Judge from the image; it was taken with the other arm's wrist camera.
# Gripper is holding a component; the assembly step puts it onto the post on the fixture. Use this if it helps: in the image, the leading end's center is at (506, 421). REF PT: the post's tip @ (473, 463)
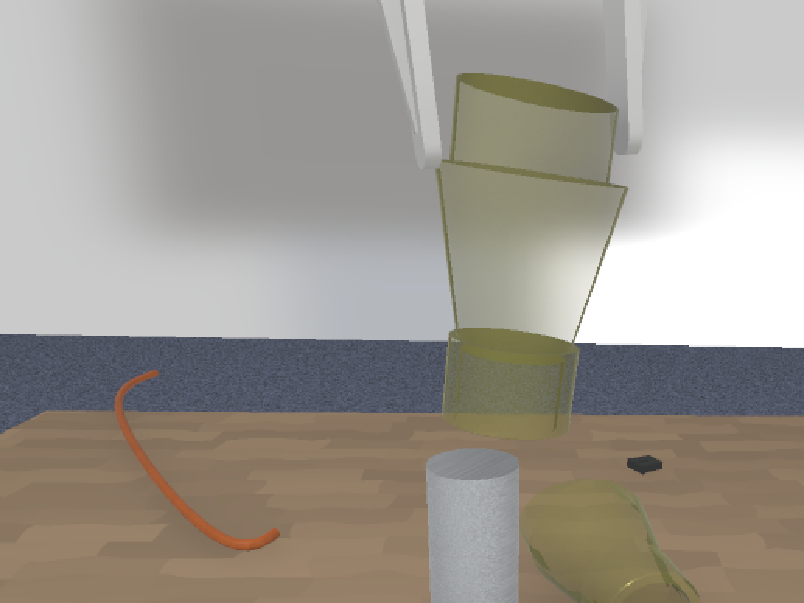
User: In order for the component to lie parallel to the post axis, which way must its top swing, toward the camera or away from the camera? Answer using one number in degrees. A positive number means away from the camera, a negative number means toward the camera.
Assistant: -1
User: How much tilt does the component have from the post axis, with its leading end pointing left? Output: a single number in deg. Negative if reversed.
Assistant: 6
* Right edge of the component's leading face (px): (568, 427)
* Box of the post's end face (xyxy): [426, 448, 519, 480]
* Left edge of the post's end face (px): (426, 463)
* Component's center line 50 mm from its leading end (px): (526, 232)
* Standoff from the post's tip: 12.3 mm
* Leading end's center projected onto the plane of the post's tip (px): (506, 463)
